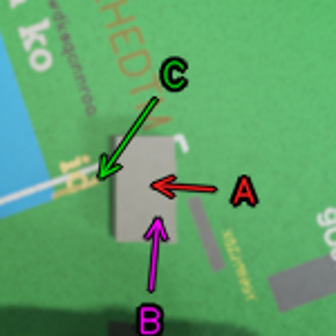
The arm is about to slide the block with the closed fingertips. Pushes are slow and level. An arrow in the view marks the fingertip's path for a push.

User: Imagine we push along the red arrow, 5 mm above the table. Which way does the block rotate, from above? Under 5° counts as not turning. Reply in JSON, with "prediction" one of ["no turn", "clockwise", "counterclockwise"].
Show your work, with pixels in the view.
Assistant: The push goes from (213, 189) to (154, 185).
In the view, it goes mostly left.
The center of mass is at (142, 185).
The push's line passes through the center of mass.
Pushing left, through the center of mass, slides it with almost no turn.
Answer: {"prediction": "no turn"}
